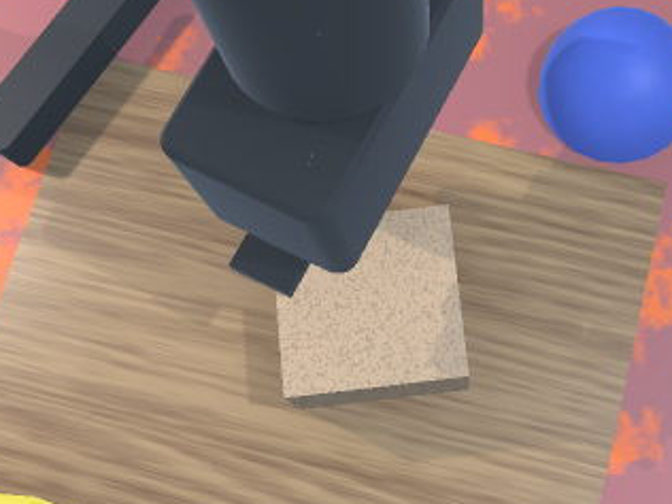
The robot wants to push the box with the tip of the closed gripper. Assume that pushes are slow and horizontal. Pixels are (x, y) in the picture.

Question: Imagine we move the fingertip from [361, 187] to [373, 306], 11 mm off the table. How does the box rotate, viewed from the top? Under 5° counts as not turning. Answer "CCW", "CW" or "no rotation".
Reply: no rotation

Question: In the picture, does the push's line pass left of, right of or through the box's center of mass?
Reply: Through it

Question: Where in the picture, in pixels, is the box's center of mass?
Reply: [372, 309]
